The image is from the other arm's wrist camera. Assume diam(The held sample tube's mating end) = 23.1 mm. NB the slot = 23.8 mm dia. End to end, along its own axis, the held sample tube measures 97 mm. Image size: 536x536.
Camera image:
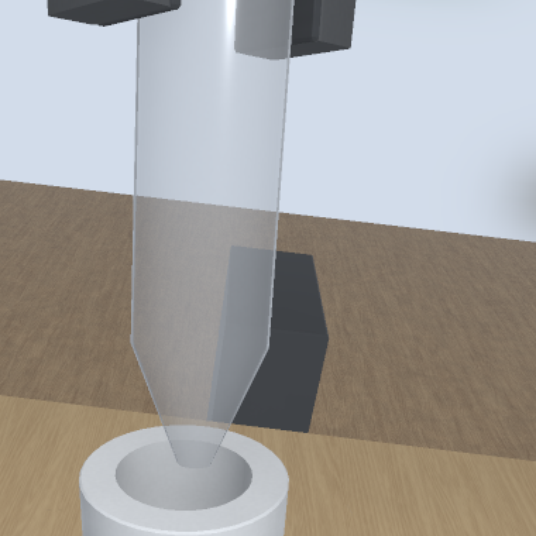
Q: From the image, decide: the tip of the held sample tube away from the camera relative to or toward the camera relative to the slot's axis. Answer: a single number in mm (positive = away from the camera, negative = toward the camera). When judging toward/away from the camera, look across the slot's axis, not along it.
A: 2
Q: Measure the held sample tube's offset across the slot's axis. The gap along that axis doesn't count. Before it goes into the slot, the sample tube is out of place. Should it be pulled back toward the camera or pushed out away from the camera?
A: Pulled back
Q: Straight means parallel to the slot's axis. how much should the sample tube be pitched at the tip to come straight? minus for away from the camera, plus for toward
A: -15°
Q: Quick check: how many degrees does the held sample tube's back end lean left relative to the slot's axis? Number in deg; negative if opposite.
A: -1
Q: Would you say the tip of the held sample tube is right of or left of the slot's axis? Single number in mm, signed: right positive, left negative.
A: 2
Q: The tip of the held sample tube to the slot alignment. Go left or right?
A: Left
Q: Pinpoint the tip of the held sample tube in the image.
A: [194, 463]
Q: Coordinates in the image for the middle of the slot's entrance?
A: [183, 472]
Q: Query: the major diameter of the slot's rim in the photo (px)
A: 137 px
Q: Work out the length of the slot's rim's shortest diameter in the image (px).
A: 71 px
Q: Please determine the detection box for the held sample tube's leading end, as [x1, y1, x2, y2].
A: [177, 459, 210, 468]
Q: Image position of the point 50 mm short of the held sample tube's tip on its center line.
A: [208, 154]
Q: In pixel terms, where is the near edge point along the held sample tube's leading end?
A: [194, 468]
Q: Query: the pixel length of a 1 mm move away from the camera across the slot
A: 3.0
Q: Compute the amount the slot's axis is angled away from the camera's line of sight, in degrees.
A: 59°
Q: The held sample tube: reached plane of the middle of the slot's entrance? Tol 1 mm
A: Yes
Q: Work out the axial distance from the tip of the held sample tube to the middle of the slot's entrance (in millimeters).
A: 1 mm
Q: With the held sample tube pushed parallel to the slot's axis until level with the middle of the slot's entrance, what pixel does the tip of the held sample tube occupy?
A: [194, 467]
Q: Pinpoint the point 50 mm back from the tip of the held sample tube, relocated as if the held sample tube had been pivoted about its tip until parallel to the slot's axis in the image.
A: [200, 159]
